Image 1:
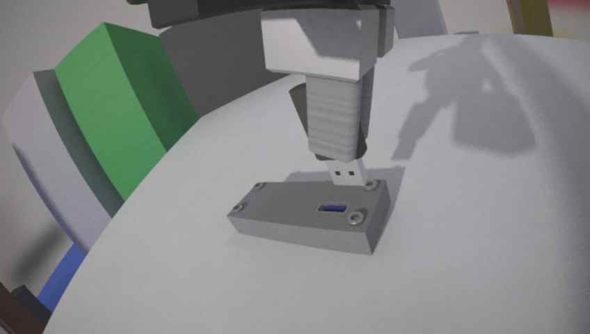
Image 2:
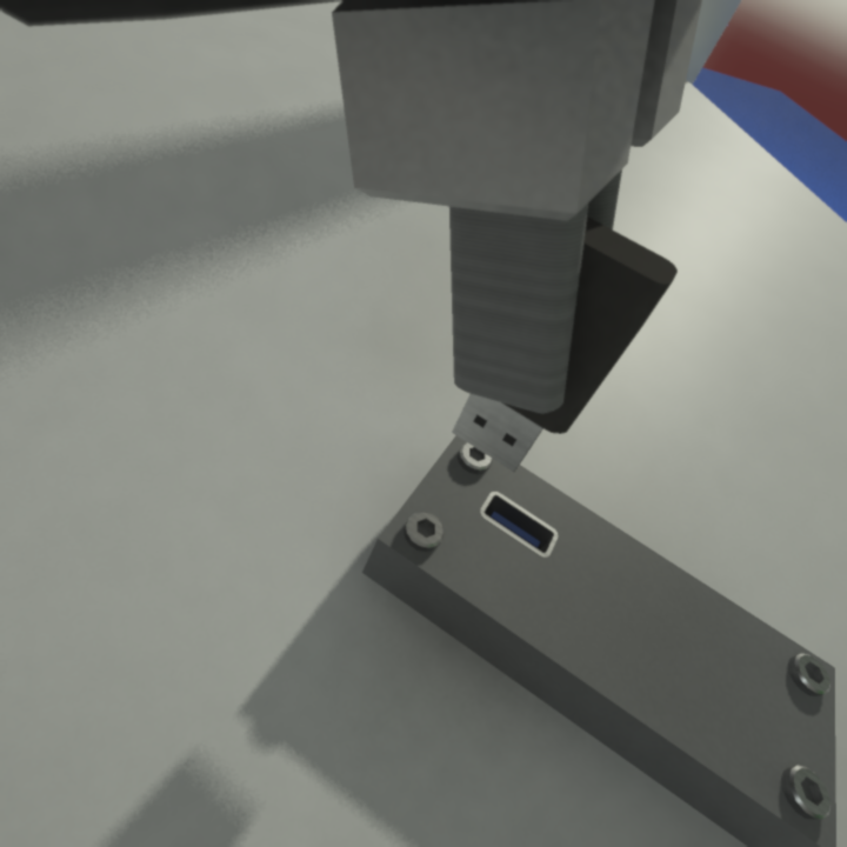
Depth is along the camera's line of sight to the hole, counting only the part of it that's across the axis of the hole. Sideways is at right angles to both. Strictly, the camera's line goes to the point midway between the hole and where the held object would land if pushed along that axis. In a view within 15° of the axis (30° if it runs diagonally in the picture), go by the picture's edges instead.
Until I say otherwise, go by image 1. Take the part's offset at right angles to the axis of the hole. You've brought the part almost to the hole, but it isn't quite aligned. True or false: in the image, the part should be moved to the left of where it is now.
True

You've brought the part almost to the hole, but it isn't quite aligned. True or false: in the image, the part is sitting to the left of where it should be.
False

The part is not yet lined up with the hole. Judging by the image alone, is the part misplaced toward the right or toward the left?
Toward the right

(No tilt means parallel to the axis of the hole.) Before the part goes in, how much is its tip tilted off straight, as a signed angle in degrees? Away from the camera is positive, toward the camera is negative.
+2°

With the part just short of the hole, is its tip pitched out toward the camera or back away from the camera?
Back away from the camera

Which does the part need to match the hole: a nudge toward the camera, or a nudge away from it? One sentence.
It needs a nudge away from the camera.

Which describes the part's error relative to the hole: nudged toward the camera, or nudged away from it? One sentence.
It's nudged toward the camera.
